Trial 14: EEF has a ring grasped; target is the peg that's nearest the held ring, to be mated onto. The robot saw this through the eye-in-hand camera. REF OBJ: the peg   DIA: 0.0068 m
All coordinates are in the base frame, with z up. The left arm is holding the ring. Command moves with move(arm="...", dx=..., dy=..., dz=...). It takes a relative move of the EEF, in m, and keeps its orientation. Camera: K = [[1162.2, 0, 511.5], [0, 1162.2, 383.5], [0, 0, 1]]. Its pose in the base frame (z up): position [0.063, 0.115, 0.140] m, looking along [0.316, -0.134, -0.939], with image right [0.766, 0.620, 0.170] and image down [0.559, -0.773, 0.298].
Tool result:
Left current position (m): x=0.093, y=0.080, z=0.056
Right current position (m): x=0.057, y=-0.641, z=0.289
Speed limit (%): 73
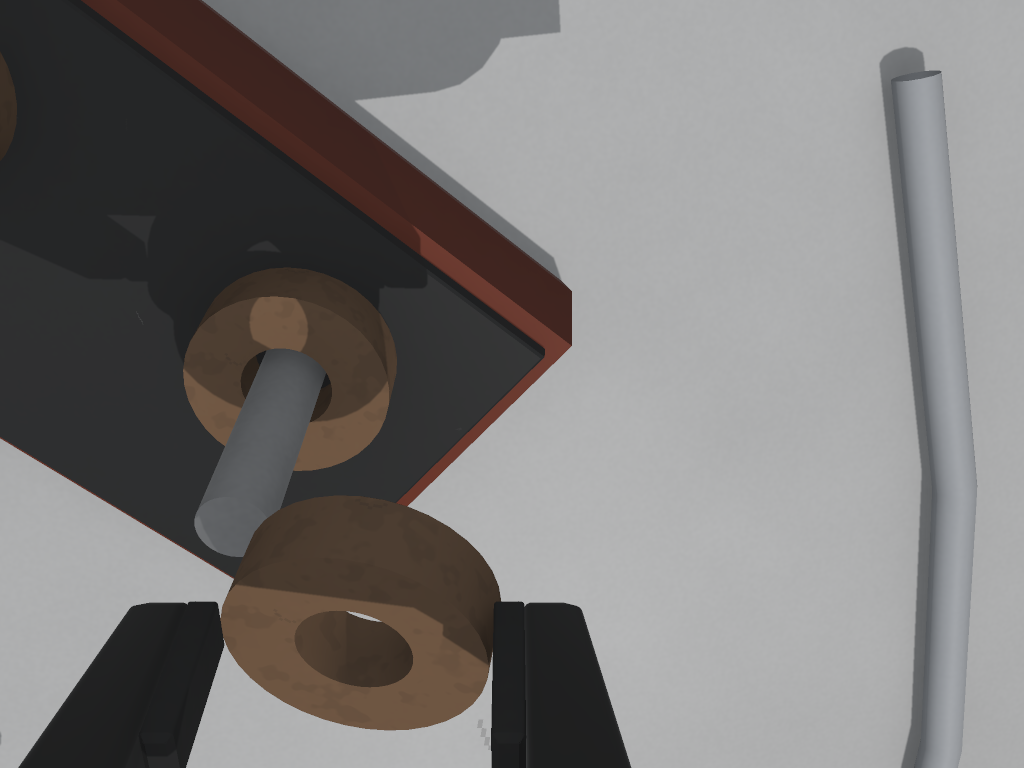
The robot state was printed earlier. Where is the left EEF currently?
x=0.093, y=0.080, z=0.056
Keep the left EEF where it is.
move(arm="left", dx=0.000, dy=0.000, dz=0.000)
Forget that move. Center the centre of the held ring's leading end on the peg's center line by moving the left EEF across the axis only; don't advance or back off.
move(arm="left", dx=-0.011, dy=-0.008, dz=-0.003)
